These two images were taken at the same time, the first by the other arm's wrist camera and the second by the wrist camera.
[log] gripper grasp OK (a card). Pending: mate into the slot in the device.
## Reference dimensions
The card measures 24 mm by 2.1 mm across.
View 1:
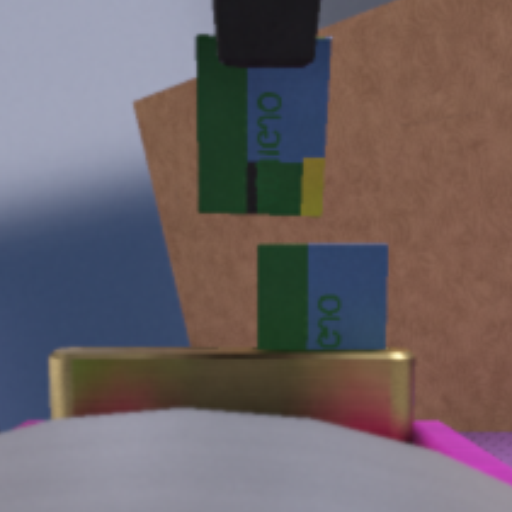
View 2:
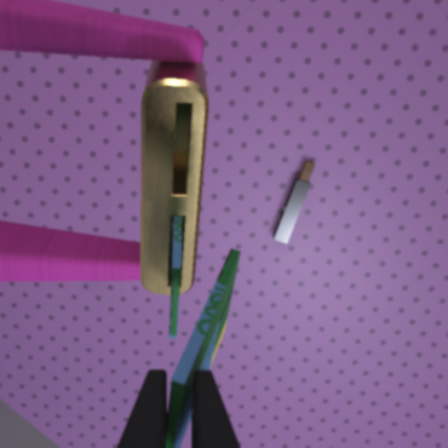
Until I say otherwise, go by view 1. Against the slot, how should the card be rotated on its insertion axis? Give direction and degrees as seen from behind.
Anticlockwise 3°

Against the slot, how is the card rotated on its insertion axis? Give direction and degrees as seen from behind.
Clockwise 3°

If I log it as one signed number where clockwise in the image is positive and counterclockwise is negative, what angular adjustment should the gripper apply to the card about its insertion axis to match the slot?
-3°

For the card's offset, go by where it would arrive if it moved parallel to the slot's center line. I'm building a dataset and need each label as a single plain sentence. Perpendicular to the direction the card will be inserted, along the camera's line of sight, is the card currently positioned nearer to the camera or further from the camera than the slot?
It is positioned further from the camera.

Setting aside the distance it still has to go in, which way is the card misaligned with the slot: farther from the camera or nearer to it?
Farther

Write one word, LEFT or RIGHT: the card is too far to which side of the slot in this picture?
RIGHT

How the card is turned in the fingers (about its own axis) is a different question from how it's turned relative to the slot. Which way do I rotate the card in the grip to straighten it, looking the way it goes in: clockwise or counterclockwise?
counterclockwise

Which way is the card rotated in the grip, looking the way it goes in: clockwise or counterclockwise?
clockwise

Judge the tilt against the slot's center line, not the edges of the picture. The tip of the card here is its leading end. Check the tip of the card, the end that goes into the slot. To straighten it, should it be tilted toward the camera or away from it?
Toward the camera

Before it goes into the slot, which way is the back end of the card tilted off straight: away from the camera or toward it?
The back end is tilted 21° toward the camera.

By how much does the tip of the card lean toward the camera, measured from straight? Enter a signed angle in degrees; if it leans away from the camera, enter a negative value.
-21°
